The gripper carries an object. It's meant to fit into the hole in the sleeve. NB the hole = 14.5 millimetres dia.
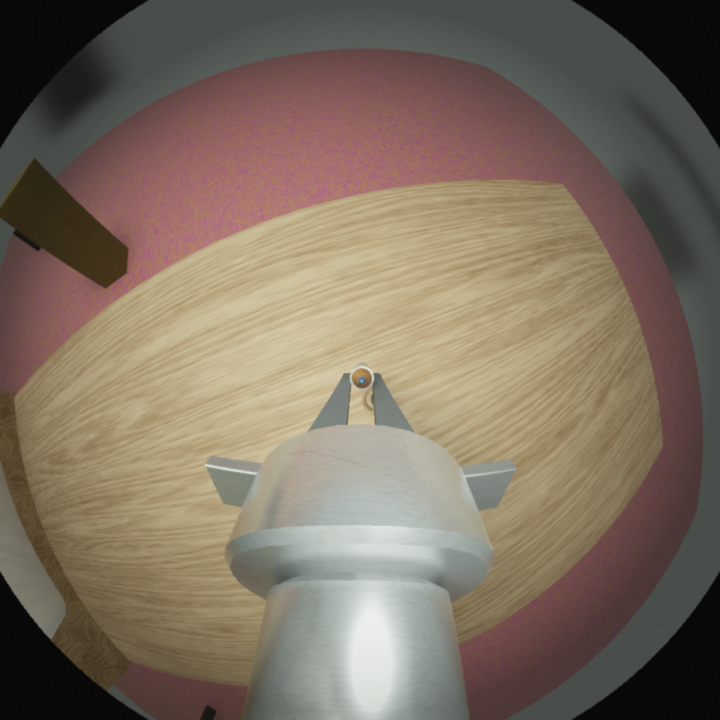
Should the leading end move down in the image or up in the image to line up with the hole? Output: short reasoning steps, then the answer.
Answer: Leading end at [362, 369], hole at [377, 399]
Gap along the axis ≈ 9.3 mm
Pushed straight in, it lands at [361, 370]
Its miss has a component of 28.9 px up in the image
Scale that way ≈ 0.96 px/mm
Offset = 28.9 / 0.96 = 30.1 mm
Answer: Down
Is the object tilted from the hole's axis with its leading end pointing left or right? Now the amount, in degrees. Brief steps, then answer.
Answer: Leading end at [362, 369]
50 mm back along its center line: [361, 372]
If it were straight, that would be at [367, 360]
The difference has a component of 5.0 px left
At about 1.23 px/mm, that's 5.0 / 1.23 = 4.1 mm
Its rear end leans asin(4.1 / 50) = 5° that way, so its leading end points right
Answer: Right, 5°
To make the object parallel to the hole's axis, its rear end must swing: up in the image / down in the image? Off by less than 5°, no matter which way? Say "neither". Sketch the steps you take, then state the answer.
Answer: Leading end at [362, 369]
50 mm back along its center line: [361, 372]
If it were straight, that would be at [367, 360]
The difference has a component of 11.5 px down in the image
At about 1.22 px/mm, that's 11.5 / 1.22 = 9.4 mm
Its rear end leans asin(9.4 / 50) = 11° that way, so its leading end points up in the image
Answer: Up
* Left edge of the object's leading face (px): [356, 368]
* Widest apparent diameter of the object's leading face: 12 px
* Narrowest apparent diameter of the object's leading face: 12 px
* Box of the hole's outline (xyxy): [370, 392, 384, 406]
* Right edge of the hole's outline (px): [384, 399]
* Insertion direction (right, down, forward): [-0.07, 0.17, 0.98]
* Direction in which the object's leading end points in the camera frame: [0.01, -0.01, 1.00]
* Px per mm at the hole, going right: 1.0
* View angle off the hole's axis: 8°
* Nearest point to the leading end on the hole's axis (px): [378, 398]
